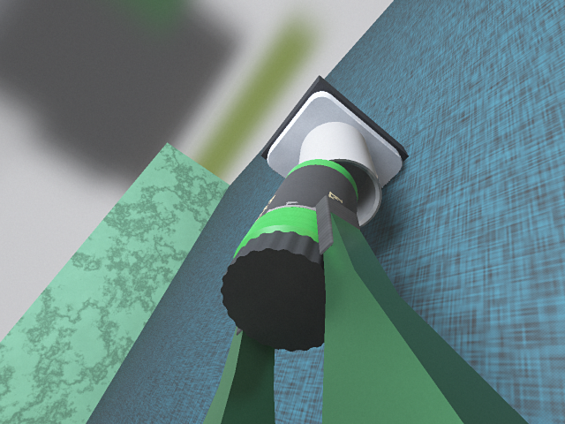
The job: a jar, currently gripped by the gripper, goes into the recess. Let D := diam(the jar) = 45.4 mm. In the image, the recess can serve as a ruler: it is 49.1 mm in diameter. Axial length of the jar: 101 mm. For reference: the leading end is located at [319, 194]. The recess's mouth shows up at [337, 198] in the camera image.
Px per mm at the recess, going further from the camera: 1.3
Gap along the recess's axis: 13.0 mm
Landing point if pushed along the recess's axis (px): [319, 184]
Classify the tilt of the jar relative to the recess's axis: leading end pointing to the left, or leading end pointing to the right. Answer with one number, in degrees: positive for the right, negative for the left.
+7
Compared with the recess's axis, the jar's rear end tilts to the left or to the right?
Left
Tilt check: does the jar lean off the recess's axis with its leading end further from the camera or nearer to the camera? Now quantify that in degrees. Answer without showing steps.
8 degrees further
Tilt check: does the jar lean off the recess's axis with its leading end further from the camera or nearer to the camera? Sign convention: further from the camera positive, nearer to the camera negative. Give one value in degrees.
+8
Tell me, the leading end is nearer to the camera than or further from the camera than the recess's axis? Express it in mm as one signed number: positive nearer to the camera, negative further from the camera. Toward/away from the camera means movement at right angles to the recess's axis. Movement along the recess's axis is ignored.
+11.1
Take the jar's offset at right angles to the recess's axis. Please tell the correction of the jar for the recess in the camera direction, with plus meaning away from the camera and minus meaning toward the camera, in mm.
+11.1 mm
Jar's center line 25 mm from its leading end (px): [313, 211]
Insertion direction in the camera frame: [0.09, -0.53, 0.84]
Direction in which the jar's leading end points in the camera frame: [0.23, -0.41, 0.88]
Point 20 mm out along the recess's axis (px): [339, 215]
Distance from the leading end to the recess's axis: 15.7 mm
